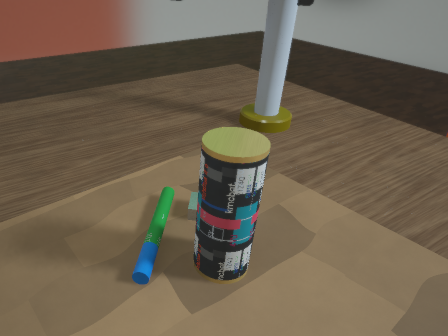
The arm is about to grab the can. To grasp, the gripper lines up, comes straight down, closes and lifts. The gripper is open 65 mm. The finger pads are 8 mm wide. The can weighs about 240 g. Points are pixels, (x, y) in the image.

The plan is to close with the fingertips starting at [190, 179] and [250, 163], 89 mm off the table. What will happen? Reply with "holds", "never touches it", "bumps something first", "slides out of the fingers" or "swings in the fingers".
slides out of the fingers
